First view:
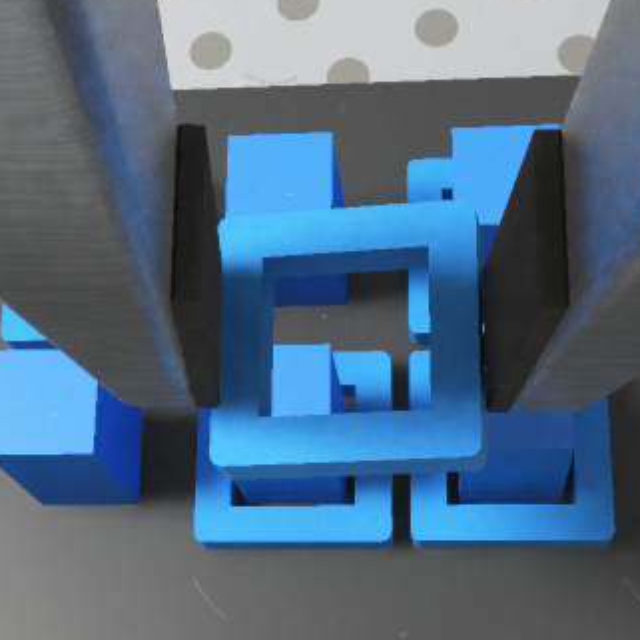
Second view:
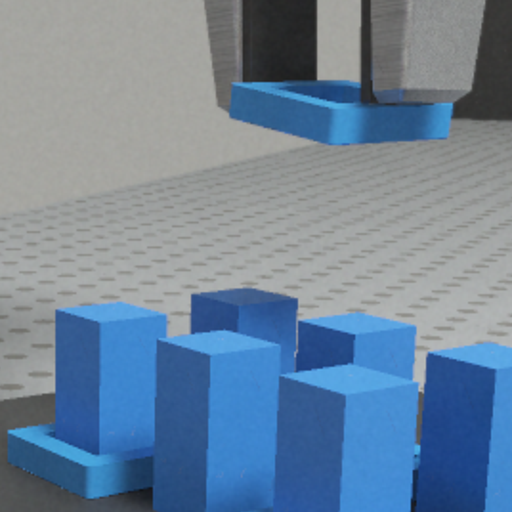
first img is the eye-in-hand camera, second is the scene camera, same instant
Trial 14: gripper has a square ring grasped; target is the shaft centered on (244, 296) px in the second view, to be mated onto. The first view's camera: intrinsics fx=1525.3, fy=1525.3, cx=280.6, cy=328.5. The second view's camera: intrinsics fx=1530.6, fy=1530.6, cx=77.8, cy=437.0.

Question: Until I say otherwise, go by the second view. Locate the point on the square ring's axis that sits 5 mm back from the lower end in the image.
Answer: x=340, y=99
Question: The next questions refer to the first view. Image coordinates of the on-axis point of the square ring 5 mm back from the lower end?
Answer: x=345, y=334
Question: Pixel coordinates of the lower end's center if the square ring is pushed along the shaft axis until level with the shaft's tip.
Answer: x=370, y=430
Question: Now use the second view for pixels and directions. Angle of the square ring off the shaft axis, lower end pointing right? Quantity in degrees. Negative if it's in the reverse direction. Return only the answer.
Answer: -4
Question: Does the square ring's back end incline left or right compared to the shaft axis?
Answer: right
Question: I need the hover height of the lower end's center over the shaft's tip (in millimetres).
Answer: 32 mm
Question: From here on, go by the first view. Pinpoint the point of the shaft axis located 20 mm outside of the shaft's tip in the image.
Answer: x=519, y=343
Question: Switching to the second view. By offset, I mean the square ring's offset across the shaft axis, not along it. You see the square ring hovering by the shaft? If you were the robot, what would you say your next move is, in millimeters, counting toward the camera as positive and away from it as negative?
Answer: -11 mm
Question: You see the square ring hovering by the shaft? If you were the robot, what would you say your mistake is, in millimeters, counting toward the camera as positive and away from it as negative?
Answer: +11 mm
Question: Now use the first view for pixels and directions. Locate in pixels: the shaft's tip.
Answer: x=514, y=394
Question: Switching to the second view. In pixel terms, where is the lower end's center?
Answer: x=337, y=128
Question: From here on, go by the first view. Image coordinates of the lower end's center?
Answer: x=353, y=349
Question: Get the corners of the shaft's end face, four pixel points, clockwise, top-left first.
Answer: x=456, y=341, x=569, y=339, x=574, y=448, x=458, y=449
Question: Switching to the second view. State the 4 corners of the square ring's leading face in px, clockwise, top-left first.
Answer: x=225, y=117, x=342, y=112, x=451, y=138, x=331, y=146
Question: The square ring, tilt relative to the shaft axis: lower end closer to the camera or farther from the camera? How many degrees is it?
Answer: farther, 5 deg
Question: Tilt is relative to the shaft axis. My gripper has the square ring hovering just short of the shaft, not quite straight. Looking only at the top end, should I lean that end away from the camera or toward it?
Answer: Away from the camera.
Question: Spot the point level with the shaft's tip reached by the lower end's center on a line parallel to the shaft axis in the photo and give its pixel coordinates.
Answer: x=327, y=309
